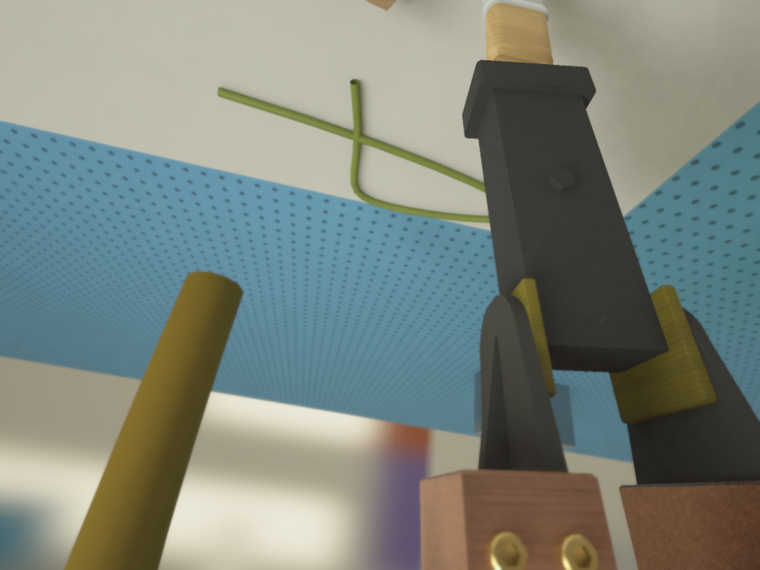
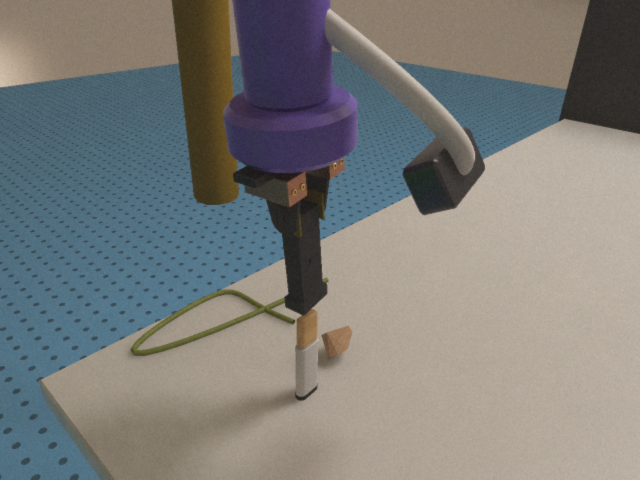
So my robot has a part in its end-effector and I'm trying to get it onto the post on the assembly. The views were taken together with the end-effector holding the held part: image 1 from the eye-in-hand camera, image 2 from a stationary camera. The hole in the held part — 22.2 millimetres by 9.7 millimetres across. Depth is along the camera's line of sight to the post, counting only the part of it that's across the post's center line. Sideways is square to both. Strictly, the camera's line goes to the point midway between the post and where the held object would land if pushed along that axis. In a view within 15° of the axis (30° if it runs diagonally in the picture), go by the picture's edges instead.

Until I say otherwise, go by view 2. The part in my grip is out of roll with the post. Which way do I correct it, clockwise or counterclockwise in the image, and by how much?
Clockwise, by 5°.
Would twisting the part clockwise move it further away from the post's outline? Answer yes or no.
No
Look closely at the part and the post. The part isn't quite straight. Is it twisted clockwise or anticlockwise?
anticlockwise
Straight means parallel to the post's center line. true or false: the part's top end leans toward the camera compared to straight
true
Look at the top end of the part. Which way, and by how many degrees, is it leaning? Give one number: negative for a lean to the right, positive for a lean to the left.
+4°
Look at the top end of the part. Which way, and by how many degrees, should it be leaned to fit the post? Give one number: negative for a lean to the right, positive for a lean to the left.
-4°
